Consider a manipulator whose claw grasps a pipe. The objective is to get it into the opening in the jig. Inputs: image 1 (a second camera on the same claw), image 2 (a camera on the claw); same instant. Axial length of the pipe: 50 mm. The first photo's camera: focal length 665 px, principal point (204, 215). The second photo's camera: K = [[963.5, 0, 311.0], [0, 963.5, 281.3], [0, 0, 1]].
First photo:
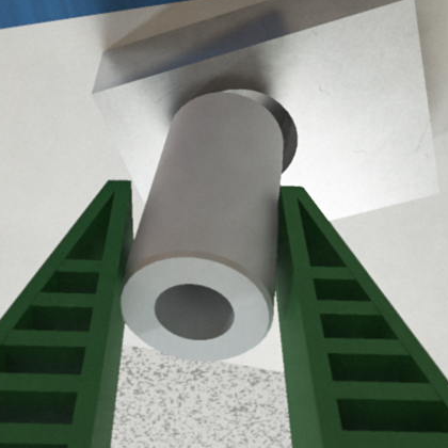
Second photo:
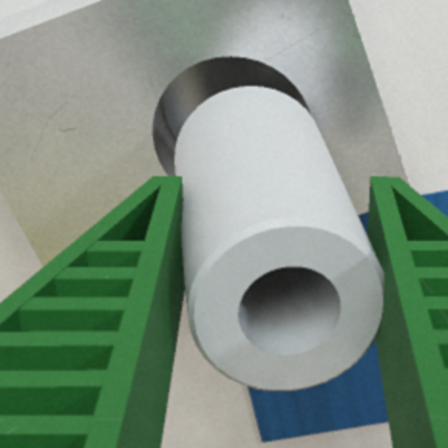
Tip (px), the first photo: (224, 144)
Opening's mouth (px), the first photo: (236, 144)
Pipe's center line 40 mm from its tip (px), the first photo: (201, 271)
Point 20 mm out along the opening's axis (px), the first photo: (240, 199)
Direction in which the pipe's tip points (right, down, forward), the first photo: [0.12, -0.62, 0.78]
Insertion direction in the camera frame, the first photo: [0.00, -0.63, 0.78]
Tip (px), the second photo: (249, 158)
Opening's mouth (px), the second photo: (233, 135)
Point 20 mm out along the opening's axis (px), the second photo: (228, 182)
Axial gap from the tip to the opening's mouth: 4 mm
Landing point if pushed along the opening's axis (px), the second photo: (250, 149)
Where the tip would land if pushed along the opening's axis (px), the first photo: (224, 134)
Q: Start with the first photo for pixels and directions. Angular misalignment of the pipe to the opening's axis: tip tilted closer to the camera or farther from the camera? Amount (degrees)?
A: Farther, 1 deg
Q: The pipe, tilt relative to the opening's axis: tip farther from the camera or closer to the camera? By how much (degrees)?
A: Farther, 1 deg
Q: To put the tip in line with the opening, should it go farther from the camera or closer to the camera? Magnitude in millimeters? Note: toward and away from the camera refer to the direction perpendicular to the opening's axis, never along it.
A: Farther, 3 mm
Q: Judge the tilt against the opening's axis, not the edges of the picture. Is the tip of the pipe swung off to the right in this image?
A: Yes.
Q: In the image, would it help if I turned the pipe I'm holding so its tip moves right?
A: No
